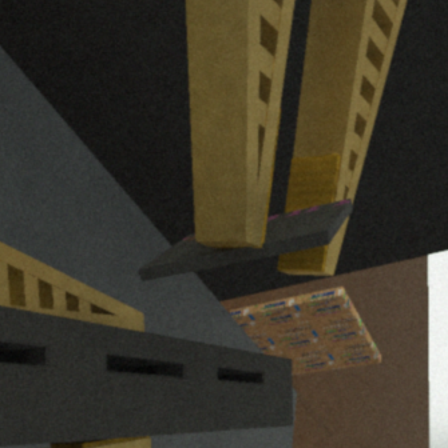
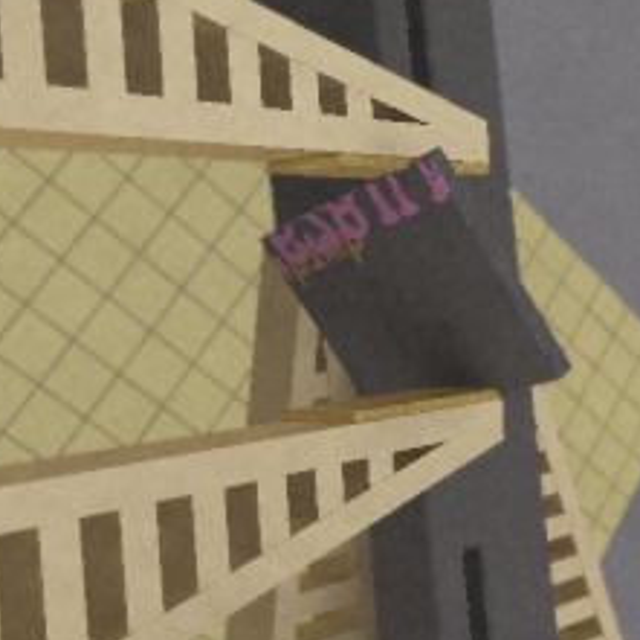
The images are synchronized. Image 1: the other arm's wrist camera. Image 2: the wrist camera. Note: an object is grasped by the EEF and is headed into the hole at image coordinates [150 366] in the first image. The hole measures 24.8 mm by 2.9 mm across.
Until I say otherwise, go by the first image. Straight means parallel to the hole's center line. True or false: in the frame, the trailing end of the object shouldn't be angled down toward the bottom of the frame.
False
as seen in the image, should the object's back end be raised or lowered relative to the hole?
it should be lowered.
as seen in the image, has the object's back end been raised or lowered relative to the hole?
it's been raised.
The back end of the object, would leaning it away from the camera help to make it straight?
No
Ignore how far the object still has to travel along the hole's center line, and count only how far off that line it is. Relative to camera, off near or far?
Far
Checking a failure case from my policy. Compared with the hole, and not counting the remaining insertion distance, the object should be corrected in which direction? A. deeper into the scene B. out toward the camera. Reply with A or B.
B
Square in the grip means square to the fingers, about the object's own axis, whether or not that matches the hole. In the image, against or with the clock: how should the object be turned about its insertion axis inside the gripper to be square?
with the clock
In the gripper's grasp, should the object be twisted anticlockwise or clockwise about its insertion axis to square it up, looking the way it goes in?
Clockwise
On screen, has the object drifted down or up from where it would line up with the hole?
Up
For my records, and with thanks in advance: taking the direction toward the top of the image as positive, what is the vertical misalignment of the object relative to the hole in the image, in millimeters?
+19.5 mm
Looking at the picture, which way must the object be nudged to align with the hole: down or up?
Down
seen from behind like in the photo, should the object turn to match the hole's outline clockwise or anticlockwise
clockwise
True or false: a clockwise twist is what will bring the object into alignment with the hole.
True
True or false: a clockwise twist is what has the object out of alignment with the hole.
False
